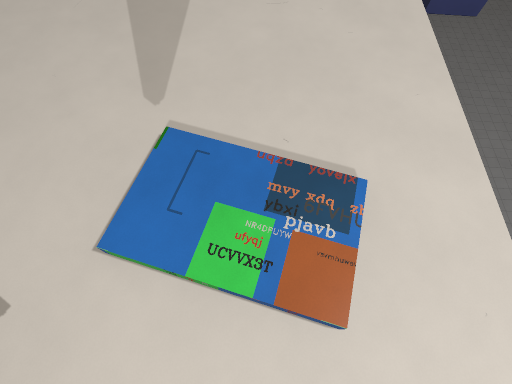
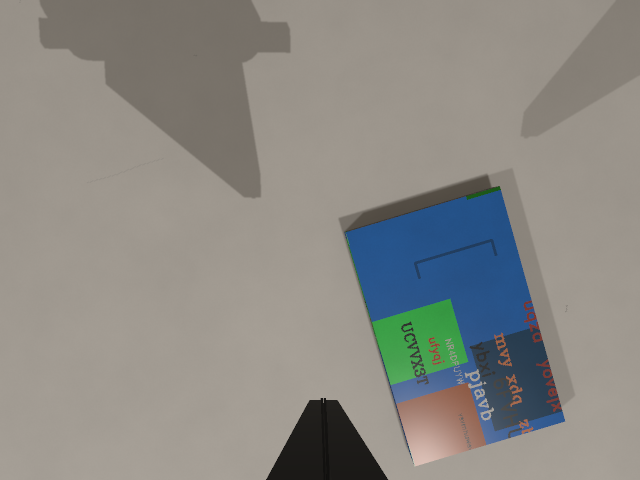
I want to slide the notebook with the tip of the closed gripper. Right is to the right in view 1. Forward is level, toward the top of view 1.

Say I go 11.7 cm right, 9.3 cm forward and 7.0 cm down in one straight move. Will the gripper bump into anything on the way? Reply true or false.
false
